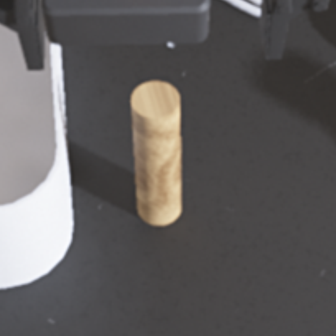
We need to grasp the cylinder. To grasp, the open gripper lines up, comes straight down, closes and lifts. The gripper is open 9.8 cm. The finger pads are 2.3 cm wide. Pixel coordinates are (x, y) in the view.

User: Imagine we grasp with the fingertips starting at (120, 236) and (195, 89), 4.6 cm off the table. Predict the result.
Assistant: It's held firmly, and lifts cleanly.
